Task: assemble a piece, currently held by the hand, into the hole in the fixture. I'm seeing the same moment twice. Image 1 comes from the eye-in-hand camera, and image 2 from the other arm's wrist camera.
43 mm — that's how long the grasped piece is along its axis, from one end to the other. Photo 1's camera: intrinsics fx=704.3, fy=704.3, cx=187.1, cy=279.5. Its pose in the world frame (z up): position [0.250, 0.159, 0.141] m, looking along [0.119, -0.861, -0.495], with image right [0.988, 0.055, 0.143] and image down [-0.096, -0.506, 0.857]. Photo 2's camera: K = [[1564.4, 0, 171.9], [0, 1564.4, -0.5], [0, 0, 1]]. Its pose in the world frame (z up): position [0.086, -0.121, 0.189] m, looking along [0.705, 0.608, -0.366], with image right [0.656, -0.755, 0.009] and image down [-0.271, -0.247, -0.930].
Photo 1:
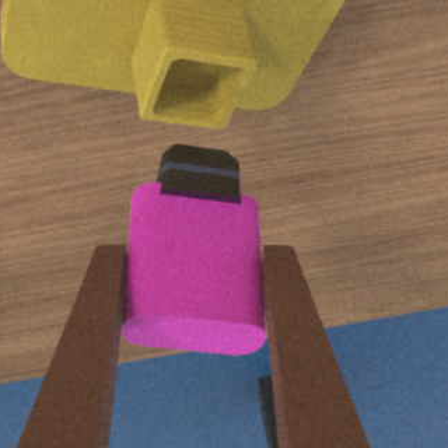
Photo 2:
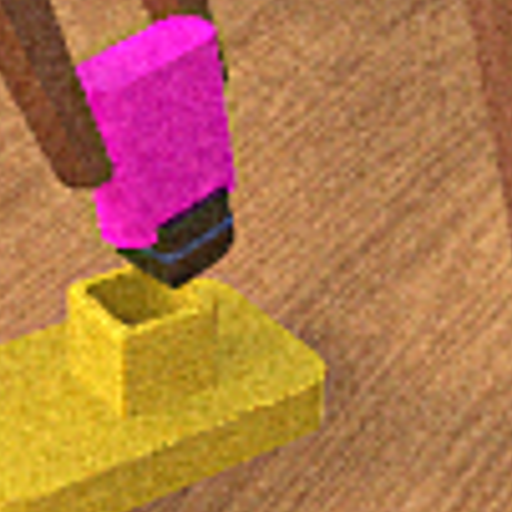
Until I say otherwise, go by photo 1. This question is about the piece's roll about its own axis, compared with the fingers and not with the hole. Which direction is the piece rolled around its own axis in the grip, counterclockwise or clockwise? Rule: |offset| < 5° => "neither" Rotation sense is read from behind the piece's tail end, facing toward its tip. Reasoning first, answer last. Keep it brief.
Across its tip, its midline runs from (166, 163) to (224, 171)
Square in the fingers, that would run from (165, 167) to (224, 167)
So it's rolled about 11° clockwise
Final answer: clockwise
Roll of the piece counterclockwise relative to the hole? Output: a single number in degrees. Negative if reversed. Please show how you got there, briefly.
Across its tip, its midline runs from (166, 163) to (224, 171)
Matched to the hole, that would run from (167, 160) to (222, 174)
So it's rolled about 8° counterclockwise
Final answer: +8
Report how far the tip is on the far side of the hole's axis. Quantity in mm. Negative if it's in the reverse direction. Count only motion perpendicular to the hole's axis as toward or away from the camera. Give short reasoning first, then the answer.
Photo 1: tip at (195, 167), hole at (197, 92)
Photo 2: tip at (178, 259), hole at (141, 294)
Let g be the gap along the axis, d the offset away from photo 1's camera, and s the offset to the right in photo 1
s ≈ -3.7 mm
In photo 1 it looks 15.6 mm out along the axis: 0.72 g + 0.7 d + 0.01 s = 15.6
In photo 2 it looks 6.1 mm out along the axis: 0.85 g - 0.27 d + 0.46 s = 6.1
Solving: g = 12.3 mm, d = 9.7 mm
Final answer: +9.7
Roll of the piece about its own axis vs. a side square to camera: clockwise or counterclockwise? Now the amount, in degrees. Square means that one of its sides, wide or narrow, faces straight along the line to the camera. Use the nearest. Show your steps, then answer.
Across its tip, its midline runs from (166, 163) to (224, 171)
Square to the camera, that would run from (165, 167) to (224, 167)
So it's rolled about 11° clockwise
Final answer: 11° clockwise
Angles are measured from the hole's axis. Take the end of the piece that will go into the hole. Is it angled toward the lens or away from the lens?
Away from the lens
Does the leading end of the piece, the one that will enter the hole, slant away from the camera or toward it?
away
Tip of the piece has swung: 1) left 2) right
2
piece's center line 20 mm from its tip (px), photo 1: (194, 239)
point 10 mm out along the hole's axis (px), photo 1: (204, 126)
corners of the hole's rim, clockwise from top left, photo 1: (172, 57), (247, 69), (219, 123), (150, 114)
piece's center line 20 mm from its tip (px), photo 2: (162, 165)
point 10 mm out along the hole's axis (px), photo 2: (142, 247)
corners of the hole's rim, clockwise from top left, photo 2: (80, 287), (155, 261), (204, 301), (127, 329)
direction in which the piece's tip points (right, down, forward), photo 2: [0.14, 0.89, 0.44]
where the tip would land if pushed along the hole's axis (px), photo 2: (177, 318)
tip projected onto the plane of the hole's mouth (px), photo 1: (187, 125)
